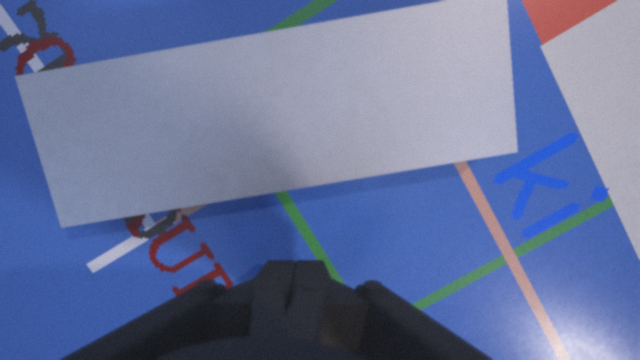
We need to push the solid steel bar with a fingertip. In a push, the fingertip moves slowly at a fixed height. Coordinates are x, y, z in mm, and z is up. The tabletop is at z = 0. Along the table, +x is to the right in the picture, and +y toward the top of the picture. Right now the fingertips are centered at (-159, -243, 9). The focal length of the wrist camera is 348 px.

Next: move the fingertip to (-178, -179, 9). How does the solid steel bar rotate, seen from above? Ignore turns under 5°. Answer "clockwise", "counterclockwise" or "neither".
clockwise

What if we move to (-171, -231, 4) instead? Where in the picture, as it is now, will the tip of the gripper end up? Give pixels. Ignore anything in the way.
(260, 250)

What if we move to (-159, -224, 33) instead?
(288, 266)

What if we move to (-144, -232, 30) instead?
(350, 291)
